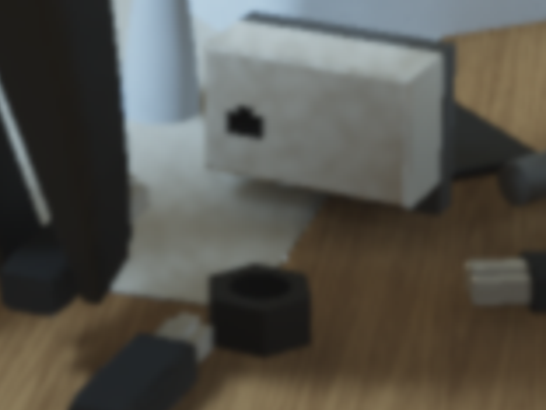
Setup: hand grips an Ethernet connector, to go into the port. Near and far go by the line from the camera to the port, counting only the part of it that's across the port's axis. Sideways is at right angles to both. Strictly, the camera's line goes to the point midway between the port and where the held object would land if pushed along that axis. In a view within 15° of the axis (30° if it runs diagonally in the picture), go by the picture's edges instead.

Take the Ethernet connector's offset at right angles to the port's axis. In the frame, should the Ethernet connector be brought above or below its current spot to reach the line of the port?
Below

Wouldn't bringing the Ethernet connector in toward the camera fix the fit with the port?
No

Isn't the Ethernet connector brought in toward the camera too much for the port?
Yes

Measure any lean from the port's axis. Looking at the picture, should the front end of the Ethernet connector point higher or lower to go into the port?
lower
